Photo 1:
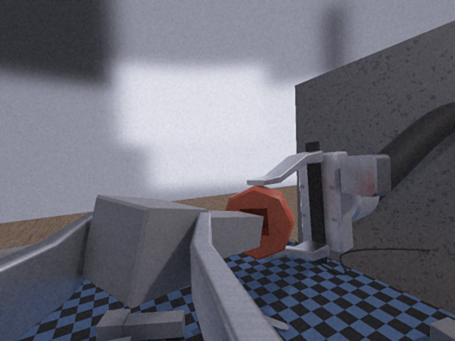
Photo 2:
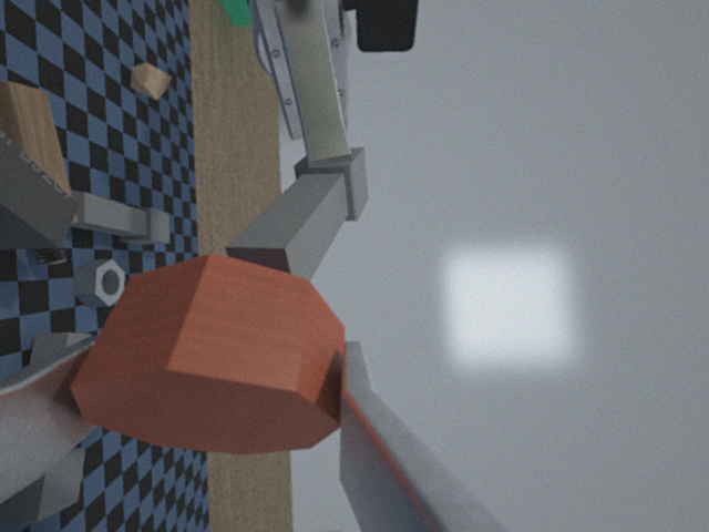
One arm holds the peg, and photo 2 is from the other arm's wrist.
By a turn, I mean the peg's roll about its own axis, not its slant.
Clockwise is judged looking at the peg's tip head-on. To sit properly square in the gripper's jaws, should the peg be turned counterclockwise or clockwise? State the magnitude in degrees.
Clockwise, 10.3 degrees

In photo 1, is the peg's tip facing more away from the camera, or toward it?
Away

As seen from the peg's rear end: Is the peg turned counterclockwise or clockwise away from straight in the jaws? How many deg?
Clockwise, 10.3 degrees

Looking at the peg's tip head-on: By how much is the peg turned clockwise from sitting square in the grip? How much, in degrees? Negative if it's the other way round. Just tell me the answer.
-10.3

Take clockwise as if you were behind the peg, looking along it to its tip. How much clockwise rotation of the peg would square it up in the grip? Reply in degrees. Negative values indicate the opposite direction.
-10.3
